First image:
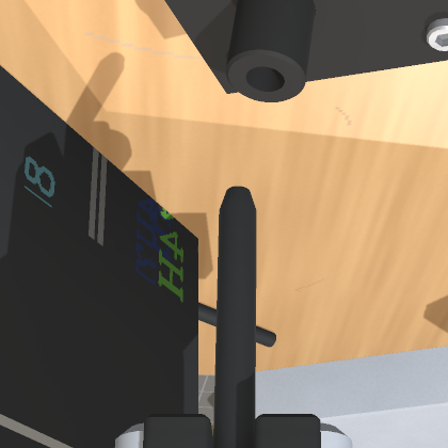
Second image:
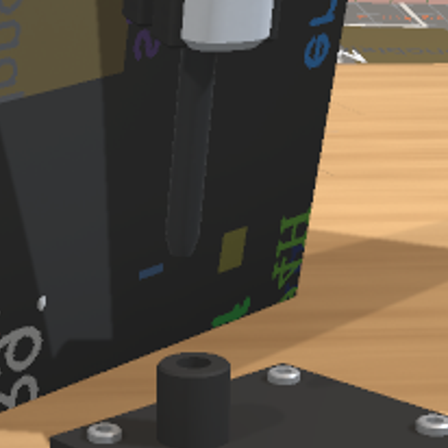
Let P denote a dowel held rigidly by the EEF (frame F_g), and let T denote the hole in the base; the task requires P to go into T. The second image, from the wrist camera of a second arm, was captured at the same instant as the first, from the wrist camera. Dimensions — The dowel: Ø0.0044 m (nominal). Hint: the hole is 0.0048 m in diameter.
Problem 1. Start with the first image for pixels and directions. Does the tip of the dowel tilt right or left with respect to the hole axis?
Left
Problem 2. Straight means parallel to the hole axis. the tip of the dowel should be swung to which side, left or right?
right
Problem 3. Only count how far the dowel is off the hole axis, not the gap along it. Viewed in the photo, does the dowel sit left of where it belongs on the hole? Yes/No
Yes
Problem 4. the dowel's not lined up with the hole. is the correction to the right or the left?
to the right
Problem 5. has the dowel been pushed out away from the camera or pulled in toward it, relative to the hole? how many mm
pushed out away from the camera, 1.6 mm
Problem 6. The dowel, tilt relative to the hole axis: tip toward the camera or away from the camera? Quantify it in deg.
3° away
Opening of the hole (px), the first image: [265, 79]
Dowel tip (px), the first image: [238, 192]
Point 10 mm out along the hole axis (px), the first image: [254, 148]
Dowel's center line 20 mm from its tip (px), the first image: [235, 347]
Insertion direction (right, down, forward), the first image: [0.12, -0.92, 0.37]
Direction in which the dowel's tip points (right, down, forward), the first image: [0.00, -0.91, 0.41]
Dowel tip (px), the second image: [180, 253]
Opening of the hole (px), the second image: [193, 362]
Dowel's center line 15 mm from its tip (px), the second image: [190, 144]
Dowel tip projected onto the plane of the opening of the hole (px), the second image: [180, 361]
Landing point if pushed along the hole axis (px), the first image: [254, 85]
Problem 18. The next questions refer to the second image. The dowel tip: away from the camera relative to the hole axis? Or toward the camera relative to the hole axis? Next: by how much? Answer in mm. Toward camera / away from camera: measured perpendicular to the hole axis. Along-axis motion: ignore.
0.7 mm away
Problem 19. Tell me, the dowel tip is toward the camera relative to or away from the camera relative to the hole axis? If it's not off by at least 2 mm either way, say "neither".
neither
